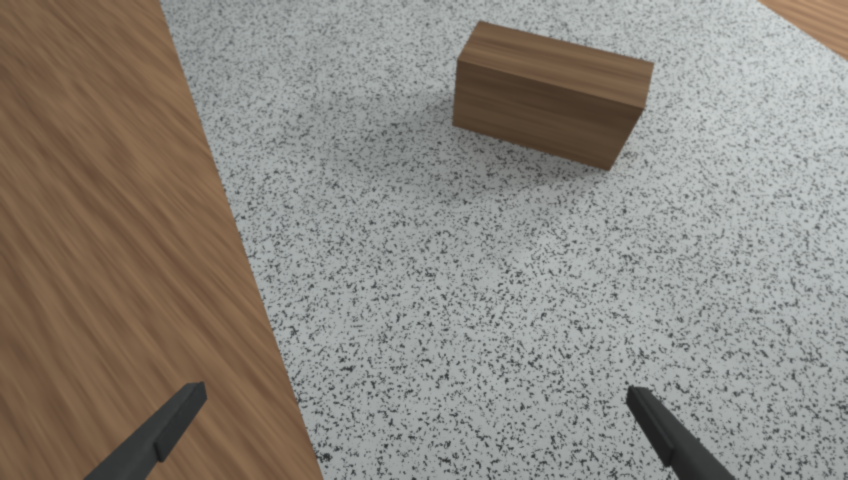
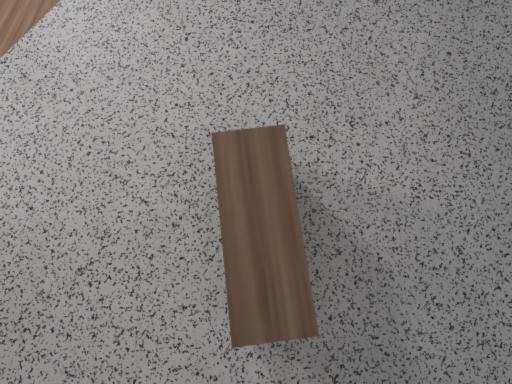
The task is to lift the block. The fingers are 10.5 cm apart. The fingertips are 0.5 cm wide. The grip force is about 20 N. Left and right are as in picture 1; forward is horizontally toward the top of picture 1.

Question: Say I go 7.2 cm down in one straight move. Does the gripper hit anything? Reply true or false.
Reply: false
